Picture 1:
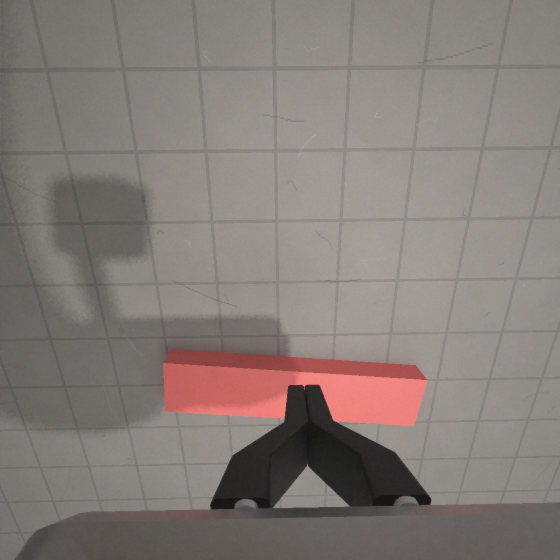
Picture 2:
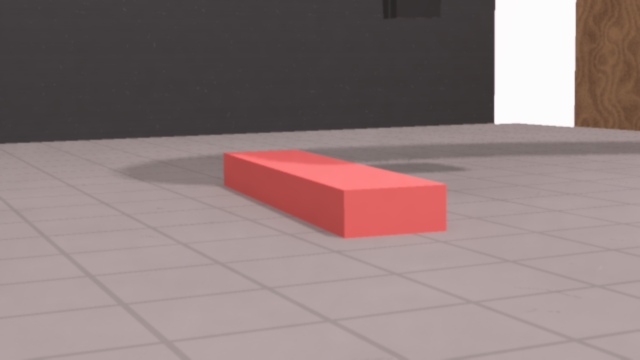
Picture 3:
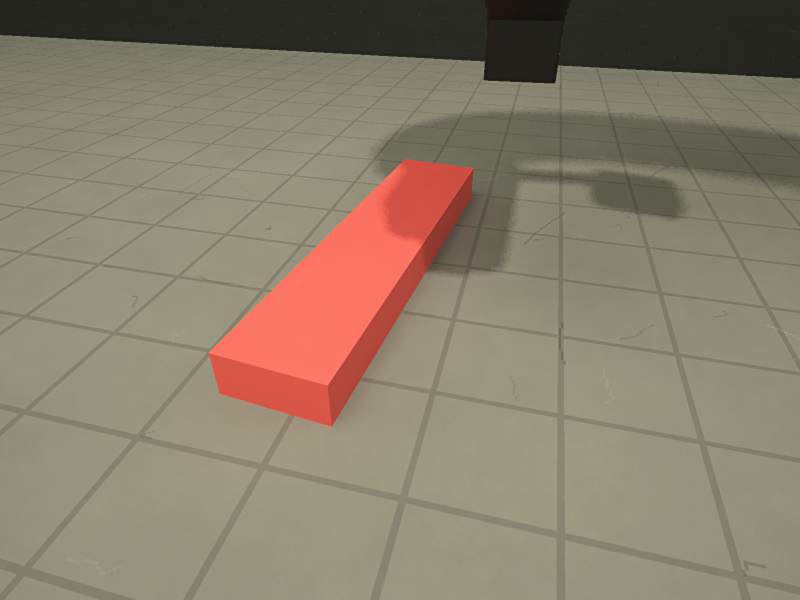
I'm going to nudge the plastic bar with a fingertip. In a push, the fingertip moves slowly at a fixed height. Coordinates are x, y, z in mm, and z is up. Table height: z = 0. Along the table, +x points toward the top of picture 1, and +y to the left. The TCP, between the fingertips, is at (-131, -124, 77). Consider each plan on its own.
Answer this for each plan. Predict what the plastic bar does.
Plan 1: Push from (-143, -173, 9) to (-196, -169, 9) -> It slides, and turns clockwise by about 25° (seen from above).
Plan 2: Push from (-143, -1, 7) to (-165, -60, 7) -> It slides along with almost no turn.
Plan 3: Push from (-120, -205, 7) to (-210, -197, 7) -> It slides, and turns clockwise by about 30° (seen from above).
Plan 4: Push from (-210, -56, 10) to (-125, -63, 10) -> It slides, and turns clockwise by about 40° (seen from above).
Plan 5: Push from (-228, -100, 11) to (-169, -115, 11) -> It slides, and turns clockwise by about 20° (seen from above).
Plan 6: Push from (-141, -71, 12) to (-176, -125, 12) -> It slides, and turns counterclockwise by about 10° (seen from above).
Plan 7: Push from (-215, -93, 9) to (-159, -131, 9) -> It slides, and turns clockwise by about 20° (seen from above).
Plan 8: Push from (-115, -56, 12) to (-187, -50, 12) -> It slides, and turns counterclockwise by about 25° (seen from above).
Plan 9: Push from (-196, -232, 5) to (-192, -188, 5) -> It slides along with almost no turn.
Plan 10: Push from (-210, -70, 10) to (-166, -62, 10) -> It slides, and turns clockwise by about 20° (seen from above).
